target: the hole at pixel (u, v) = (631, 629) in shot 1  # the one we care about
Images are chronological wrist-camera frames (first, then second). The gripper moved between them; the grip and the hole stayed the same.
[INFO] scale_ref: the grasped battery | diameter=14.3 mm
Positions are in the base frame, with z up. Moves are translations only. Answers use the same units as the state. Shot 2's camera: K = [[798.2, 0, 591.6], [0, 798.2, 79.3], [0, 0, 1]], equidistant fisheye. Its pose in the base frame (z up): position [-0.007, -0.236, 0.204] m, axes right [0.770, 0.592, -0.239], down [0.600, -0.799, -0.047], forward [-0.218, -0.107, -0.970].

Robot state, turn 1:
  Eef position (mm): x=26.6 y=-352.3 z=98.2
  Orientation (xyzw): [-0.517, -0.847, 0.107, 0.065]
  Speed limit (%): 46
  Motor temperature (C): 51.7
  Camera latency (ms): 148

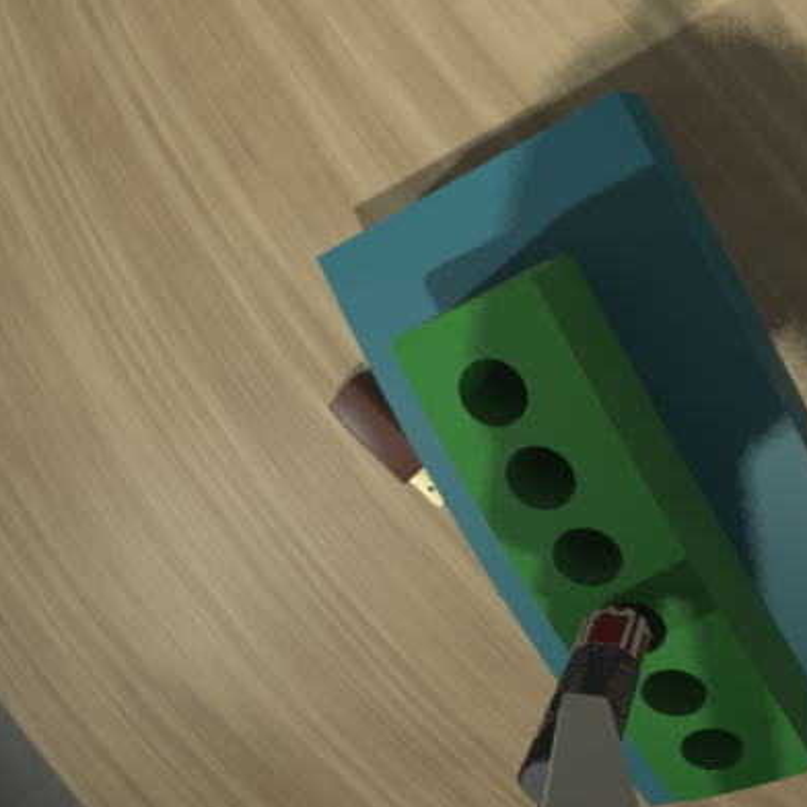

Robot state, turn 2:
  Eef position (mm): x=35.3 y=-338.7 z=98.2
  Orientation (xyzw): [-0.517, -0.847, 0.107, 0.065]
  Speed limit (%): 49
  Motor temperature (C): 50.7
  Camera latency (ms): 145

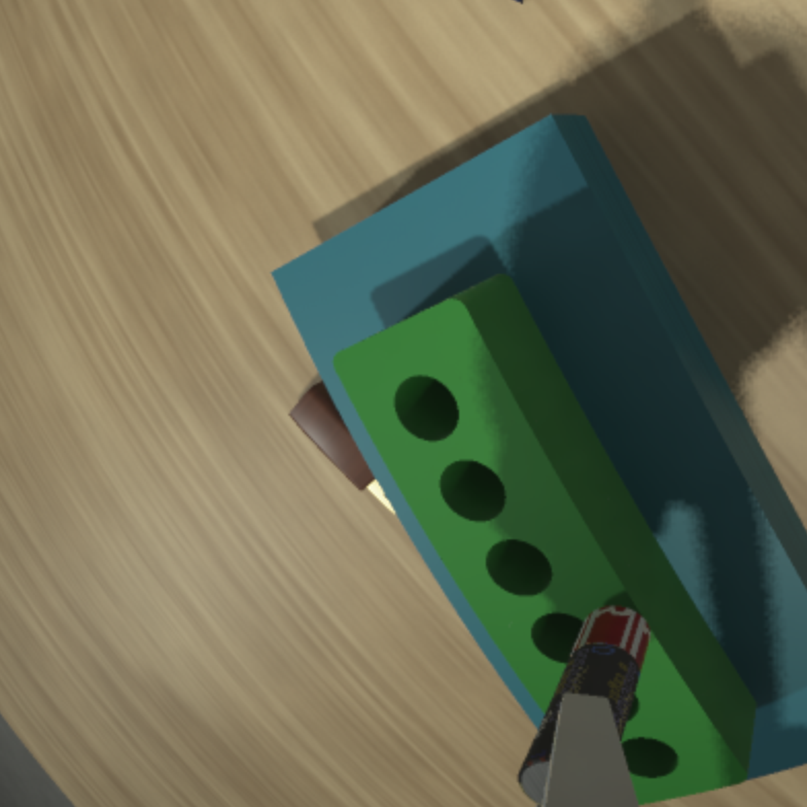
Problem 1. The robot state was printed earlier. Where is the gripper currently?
x=35.3 y=-338.7 z=98.2
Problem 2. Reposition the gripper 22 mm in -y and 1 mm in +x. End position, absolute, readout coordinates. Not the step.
x=36.3 y=-360.7 z=98.2
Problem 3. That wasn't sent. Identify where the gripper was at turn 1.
x=26.6 y=-352.3 z=98.2
